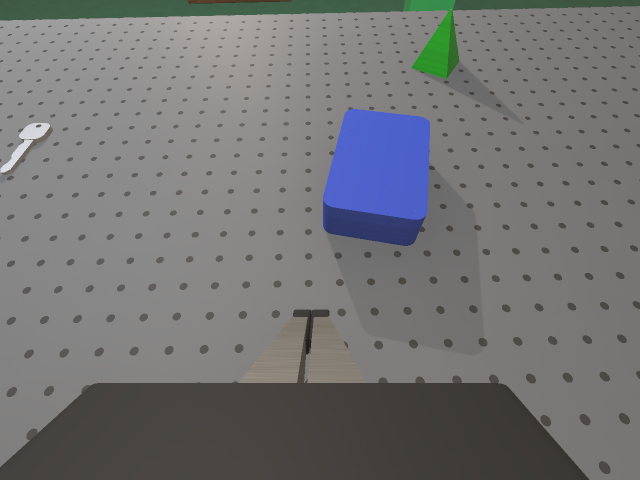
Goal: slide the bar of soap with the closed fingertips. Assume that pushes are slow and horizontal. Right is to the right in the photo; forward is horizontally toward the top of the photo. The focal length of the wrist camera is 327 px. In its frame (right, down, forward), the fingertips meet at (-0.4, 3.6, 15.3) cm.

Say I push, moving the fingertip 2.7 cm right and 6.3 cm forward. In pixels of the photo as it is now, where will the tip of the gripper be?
(359, 209)

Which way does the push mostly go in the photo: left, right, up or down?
up

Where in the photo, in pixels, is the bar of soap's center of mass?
(378, 172)

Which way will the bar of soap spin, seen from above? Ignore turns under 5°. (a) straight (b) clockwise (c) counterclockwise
a
